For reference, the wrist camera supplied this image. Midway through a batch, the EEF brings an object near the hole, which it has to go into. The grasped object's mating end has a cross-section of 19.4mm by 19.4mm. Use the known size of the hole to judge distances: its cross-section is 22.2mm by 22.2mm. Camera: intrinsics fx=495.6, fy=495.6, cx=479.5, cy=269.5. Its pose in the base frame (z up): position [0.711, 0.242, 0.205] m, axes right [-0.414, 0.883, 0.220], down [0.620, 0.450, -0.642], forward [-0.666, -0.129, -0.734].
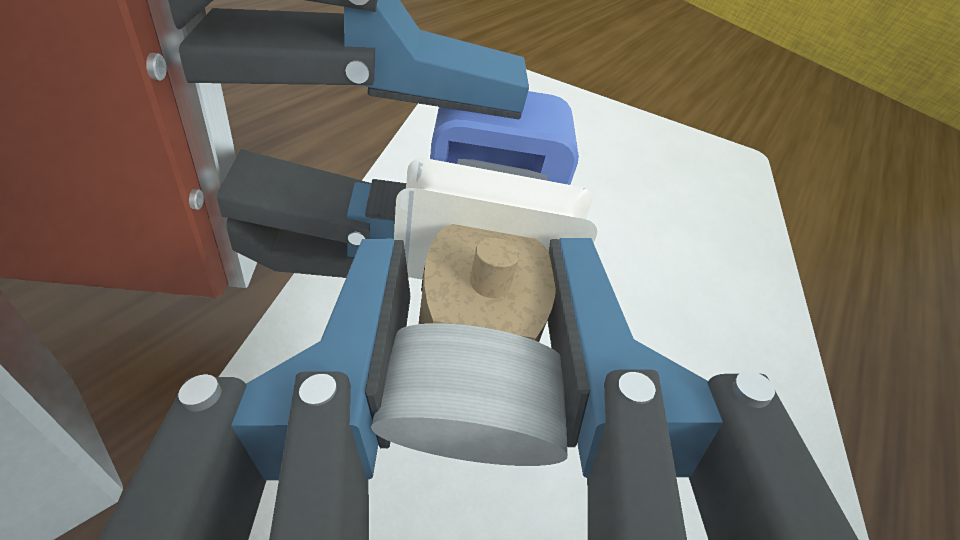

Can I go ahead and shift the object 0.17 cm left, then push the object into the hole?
No. Swing the object's back end 5 degrees away from the camera, pivoting on its tip. Then make that move, and guide it straight in.
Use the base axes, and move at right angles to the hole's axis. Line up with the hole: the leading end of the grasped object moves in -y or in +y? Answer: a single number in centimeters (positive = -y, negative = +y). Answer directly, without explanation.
0.14
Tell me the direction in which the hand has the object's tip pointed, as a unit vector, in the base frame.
[-0.94, -0.32, -0.10]
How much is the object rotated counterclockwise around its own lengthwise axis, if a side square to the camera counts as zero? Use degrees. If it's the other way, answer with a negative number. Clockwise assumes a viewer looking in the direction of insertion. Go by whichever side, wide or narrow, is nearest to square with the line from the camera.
-5
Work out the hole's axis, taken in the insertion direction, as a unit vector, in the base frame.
[-0.93, -0.37, -0.02]
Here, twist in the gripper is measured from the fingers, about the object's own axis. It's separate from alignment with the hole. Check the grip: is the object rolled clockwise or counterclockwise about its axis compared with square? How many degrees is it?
9 degrees clockwise
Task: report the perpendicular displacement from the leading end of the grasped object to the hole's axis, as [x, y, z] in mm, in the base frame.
[0.6, -1.4, -1.0]
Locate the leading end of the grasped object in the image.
(496, 188)
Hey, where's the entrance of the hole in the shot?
(489, 187)
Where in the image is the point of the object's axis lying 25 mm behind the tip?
(489, 255)
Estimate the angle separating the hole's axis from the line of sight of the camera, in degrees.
38
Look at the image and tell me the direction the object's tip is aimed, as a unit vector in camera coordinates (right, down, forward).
[0.08, -0.66, 0.75]
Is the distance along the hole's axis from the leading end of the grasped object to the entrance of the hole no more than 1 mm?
yes
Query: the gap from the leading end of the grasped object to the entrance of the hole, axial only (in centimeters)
0.10
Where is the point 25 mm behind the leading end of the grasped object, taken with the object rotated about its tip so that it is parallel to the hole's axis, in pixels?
(493, 263)
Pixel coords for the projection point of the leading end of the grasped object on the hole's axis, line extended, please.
(489, 189)
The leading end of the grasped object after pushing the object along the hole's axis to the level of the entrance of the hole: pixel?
(496, 185)
